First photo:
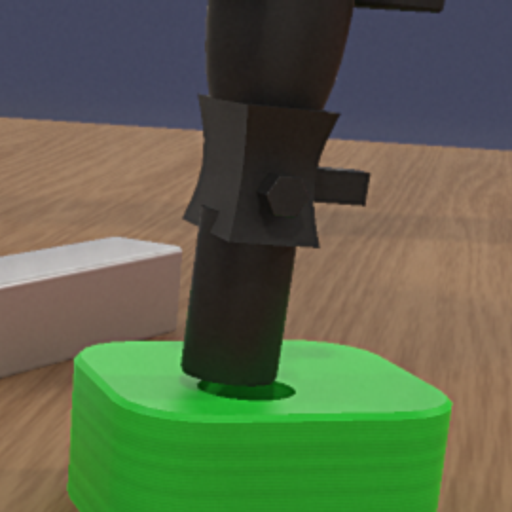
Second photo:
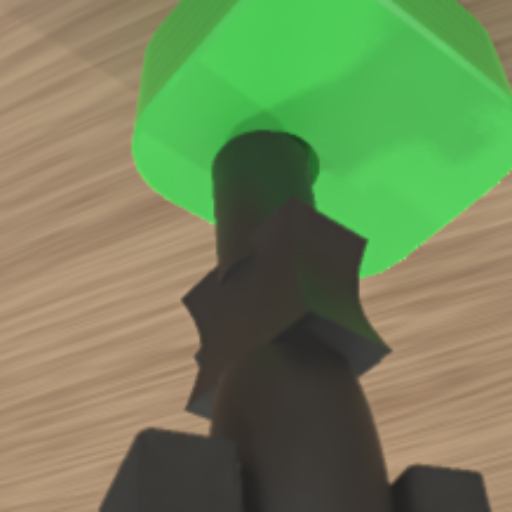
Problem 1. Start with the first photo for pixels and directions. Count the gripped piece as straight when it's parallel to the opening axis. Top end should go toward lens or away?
toward

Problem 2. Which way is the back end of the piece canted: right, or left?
It's canted right.

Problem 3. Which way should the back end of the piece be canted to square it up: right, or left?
It should be canted left.

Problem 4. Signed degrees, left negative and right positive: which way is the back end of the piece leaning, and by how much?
+3°

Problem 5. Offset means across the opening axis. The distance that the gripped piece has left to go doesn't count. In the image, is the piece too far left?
Yes

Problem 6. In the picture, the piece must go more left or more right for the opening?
More right
